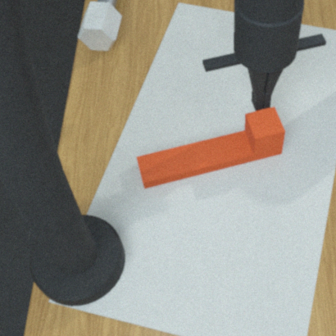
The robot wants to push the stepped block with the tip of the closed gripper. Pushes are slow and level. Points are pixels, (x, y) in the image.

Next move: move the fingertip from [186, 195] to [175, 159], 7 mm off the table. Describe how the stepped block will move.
It slides, and turns clockwise by about 20° (seen from above).
